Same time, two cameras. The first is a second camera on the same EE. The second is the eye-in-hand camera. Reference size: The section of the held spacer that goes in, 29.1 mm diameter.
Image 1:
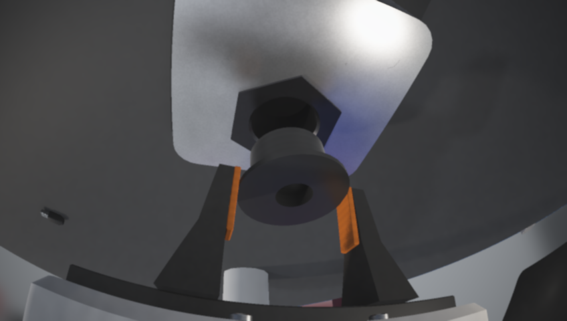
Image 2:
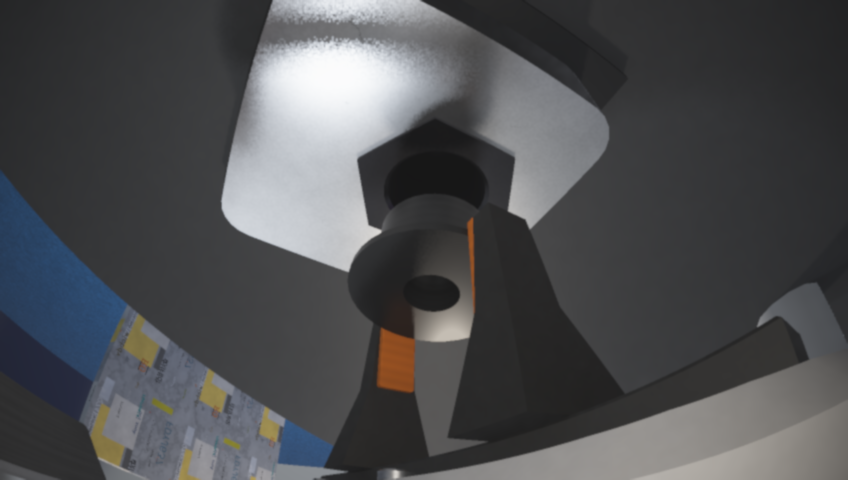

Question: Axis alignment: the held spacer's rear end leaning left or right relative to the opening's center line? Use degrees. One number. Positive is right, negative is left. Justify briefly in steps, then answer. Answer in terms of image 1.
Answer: Leading end at (287, 156)
10 mm back along its center line: (290, 175)
If it were straight, that would be at (288, 176)
The difference has a component of 1.9 px right
At about 2.73 px/mm, that's 1.9 / 2.73 = 0.7 mm
Its rear end leans asin(0.7 / 10) = 4° that way, so its leading end points left
So: +4

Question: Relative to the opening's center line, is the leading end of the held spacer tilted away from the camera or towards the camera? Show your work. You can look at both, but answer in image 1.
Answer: If it were straight, the held spacer would be seen about 48° from end-on
It's seen about 45° from end-on
Its rear end leans 48 - 45 = 3° towards the camera, so its leading end points away from the camera
So: away

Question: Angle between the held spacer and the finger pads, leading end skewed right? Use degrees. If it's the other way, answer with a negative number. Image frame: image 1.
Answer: -6
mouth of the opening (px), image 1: (284, 125)
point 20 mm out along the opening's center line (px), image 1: (287, 159)
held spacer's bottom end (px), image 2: (435, 238)
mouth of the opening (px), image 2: (436, 194)
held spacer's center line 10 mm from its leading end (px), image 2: (433, 265)
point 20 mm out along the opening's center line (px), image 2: (435, 243)
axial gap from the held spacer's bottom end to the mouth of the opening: 18.4 mm
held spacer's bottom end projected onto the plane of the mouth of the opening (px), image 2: (436, 194)
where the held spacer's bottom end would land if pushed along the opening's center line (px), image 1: (284, 125)

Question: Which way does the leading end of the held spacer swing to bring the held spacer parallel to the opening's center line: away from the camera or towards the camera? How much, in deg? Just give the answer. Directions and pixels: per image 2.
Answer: 4° towards

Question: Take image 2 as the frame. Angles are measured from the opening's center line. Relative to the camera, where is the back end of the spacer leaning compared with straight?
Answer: Toward the camera

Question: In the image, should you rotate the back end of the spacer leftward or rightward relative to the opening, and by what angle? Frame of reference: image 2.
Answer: Rightward, 2°

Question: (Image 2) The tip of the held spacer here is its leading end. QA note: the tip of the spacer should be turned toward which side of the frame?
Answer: Left
